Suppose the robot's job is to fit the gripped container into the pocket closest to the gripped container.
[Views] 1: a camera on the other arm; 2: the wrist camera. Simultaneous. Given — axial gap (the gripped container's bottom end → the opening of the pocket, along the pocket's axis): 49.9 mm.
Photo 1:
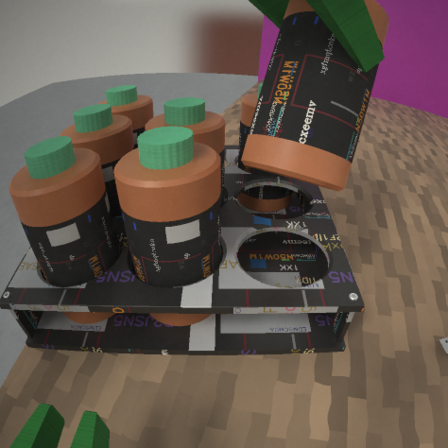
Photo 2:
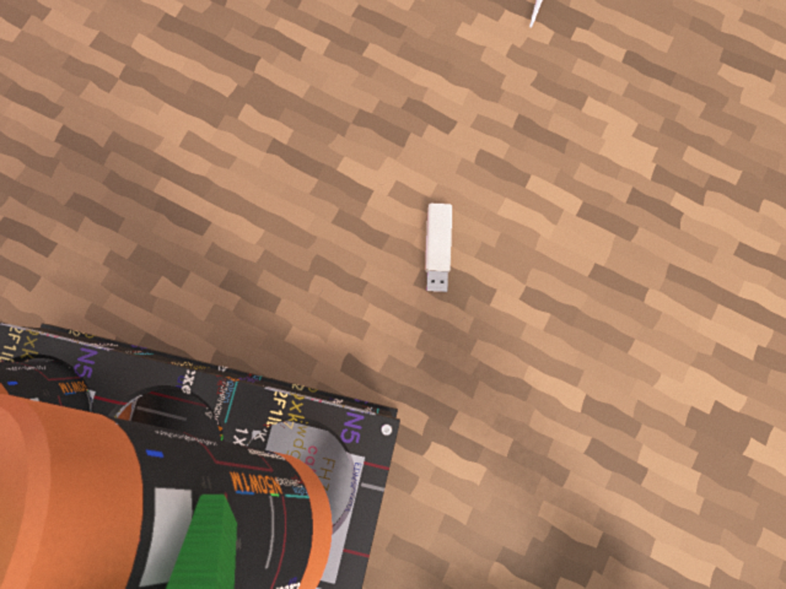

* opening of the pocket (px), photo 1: x=284, y=251
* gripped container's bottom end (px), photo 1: x=291, y=177
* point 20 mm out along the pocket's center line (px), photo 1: x=288, y=223
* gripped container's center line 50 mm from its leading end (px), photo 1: x=318, y=84
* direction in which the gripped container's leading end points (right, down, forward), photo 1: [-0.26, 0.92, 0.31]
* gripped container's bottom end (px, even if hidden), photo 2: x=267, y=533
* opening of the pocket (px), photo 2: x=292, y=482
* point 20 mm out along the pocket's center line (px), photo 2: x=281, y=496
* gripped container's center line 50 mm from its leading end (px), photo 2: x=150, y=540
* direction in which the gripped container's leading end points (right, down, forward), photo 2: [0.34, 0.42, 0.84]
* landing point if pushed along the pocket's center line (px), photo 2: x=296, y=489
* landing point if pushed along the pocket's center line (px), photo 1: x=280, y=254
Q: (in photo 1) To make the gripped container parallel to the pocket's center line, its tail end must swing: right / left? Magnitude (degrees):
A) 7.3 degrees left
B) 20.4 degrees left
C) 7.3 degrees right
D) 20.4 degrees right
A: A
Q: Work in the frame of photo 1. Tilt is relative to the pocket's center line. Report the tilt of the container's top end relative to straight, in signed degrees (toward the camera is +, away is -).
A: -27.3°
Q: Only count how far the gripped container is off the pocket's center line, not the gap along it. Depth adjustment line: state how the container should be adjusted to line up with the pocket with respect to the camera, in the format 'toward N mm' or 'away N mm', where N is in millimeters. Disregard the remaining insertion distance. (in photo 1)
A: away 3 mm
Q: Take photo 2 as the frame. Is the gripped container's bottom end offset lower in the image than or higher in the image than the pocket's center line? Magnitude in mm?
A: lower, 3 mm
